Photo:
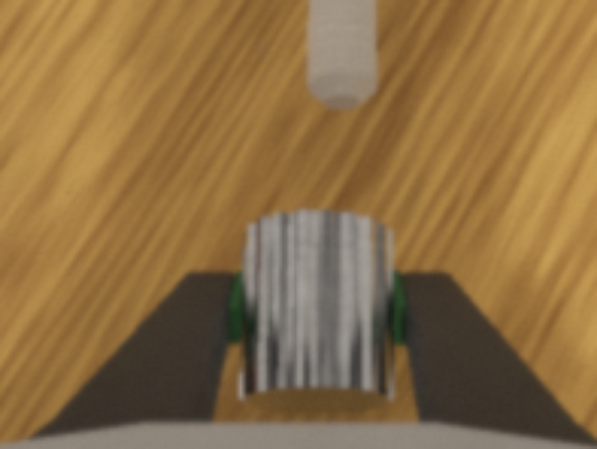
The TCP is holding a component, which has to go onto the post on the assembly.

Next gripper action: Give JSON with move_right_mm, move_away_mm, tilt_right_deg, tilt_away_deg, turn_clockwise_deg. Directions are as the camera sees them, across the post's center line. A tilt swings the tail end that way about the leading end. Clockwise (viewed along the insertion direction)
{"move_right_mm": 3.0, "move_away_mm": -3.8, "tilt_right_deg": 0, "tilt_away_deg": 0, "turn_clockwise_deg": 0}
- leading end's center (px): (318, 233)
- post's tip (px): (342, 102)
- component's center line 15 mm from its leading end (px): (317, 352)
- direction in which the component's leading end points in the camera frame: [0.00, -0.95, 0.31]
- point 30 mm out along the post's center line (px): (342, 336)
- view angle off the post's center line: 66°
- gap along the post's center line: 16 mm
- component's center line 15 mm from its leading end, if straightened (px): (317, 352)
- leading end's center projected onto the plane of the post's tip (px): (318, 114)
